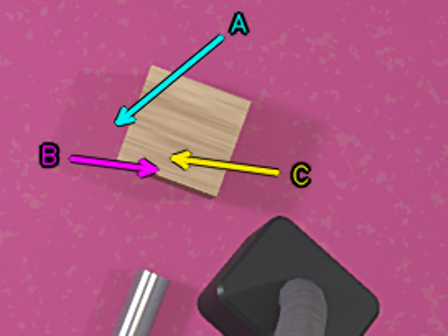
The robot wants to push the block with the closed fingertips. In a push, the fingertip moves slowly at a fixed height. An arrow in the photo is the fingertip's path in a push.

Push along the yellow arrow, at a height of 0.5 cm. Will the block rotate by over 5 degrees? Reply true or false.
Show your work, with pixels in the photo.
The push goes from (277, 172) to (174, 158).
In the photo, it goes mostly left.
The center of mass is at (181, 134).
The push's line passes below the center of mass.
Pushing left, below the center of mass, turns it clockwise.
Answer: true
